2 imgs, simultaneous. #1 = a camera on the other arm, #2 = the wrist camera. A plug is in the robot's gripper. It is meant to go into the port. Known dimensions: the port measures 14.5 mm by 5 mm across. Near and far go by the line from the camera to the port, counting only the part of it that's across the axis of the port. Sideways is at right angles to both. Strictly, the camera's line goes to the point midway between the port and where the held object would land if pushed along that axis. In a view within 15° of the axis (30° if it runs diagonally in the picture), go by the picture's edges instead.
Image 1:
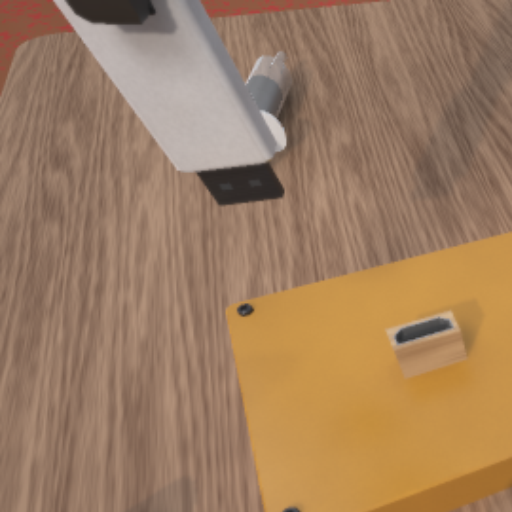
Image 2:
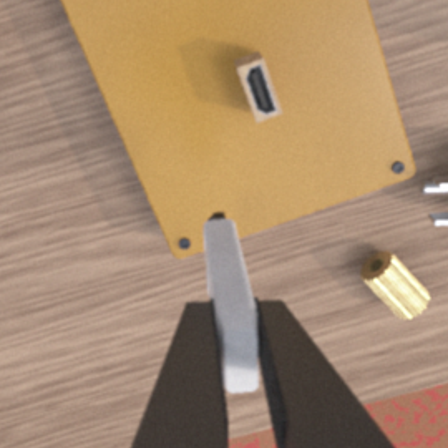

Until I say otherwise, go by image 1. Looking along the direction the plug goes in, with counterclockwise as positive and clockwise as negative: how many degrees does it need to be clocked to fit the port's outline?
17°

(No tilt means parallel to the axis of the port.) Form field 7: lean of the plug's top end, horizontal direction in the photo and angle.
Left, 5°

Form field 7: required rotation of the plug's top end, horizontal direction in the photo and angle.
Right, 5°

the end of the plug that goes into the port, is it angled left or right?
right

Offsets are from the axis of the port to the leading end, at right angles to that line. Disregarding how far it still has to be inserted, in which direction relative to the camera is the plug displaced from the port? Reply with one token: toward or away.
away

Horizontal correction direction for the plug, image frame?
right
